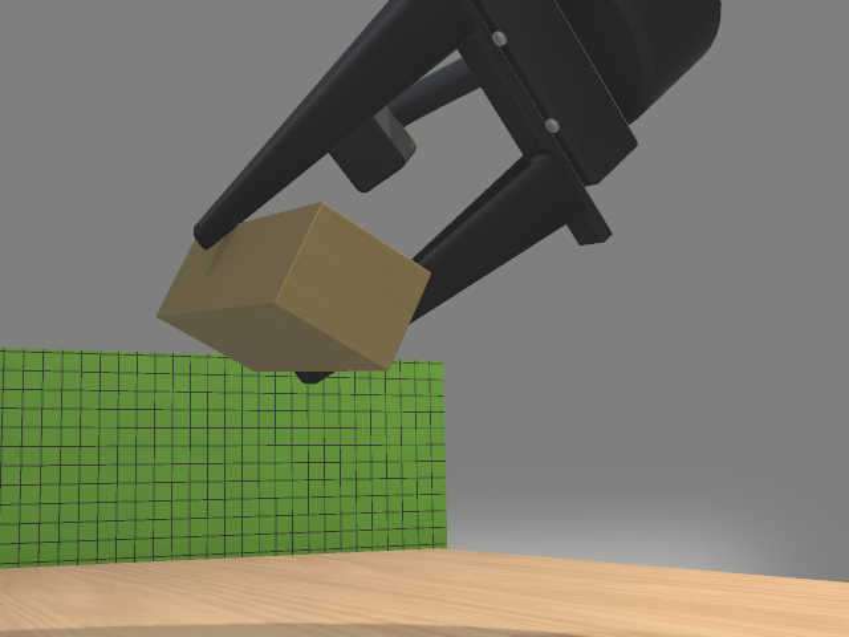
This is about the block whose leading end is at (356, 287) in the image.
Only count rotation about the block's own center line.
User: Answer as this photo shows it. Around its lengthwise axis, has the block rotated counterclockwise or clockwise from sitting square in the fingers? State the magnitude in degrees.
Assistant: 23° counterclockwise

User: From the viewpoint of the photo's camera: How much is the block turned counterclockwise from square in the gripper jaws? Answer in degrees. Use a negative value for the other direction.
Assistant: 23

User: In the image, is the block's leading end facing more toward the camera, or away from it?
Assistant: toward

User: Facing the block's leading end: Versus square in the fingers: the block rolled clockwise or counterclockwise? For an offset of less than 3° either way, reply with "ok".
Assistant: counterclockwise
